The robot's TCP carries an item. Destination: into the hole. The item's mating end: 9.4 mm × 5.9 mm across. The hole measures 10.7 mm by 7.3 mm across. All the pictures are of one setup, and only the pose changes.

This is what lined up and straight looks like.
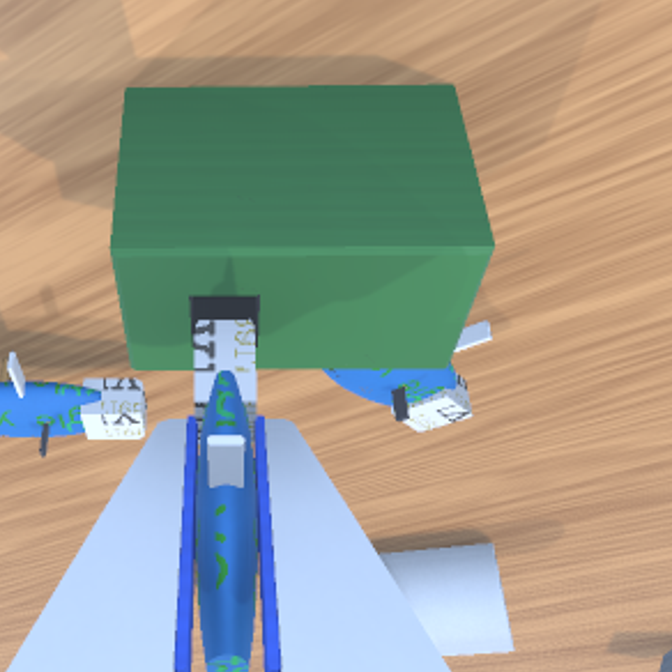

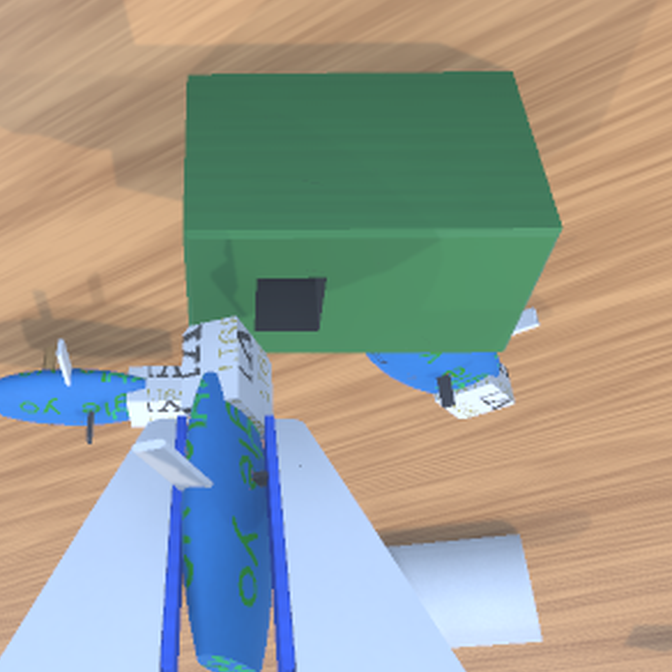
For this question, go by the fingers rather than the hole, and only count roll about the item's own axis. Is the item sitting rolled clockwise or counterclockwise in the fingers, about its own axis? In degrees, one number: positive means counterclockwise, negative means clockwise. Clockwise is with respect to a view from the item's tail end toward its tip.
23
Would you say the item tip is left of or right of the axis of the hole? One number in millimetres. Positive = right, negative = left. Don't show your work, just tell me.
-7
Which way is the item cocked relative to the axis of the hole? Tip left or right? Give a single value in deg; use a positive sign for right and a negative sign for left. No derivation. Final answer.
0
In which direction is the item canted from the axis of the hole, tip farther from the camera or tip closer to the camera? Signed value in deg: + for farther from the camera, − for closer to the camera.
0

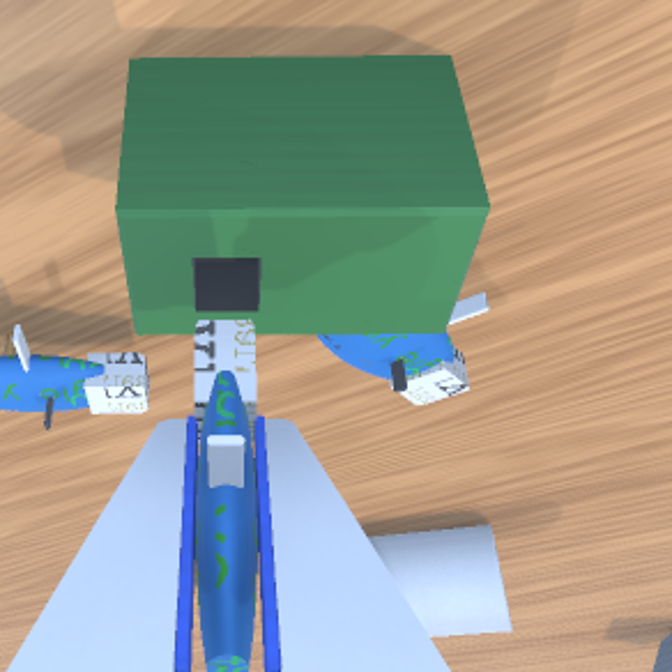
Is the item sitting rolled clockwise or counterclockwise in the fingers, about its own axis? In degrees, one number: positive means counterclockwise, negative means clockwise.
0
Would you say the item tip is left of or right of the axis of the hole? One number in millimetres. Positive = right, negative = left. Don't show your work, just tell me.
0
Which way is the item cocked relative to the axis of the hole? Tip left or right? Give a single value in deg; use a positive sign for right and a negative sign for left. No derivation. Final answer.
0
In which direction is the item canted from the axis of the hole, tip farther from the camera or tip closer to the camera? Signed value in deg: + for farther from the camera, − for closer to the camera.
0

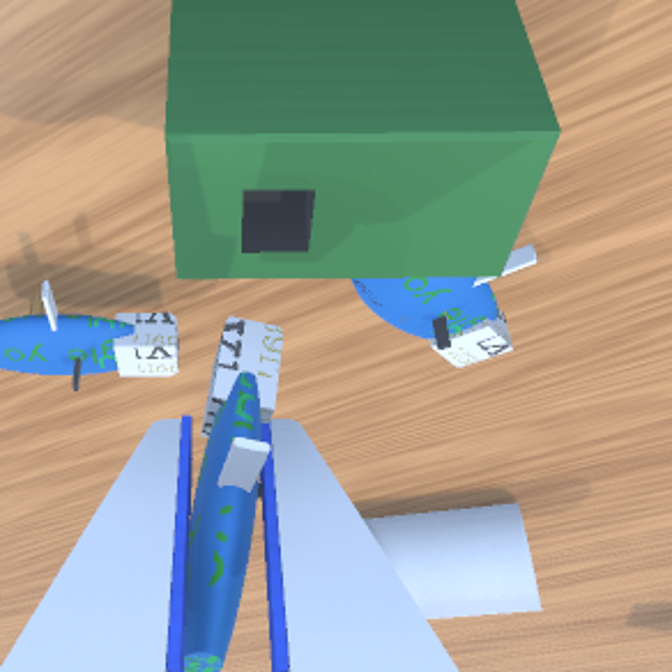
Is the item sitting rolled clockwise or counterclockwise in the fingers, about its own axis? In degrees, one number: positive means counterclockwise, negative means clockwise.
-9
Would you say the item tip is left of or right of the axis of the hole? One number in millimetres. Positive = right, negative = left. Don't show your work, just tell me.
-4
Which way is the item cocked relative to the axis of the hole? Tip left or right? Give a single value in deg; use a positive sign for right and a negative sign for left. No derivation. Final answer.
9
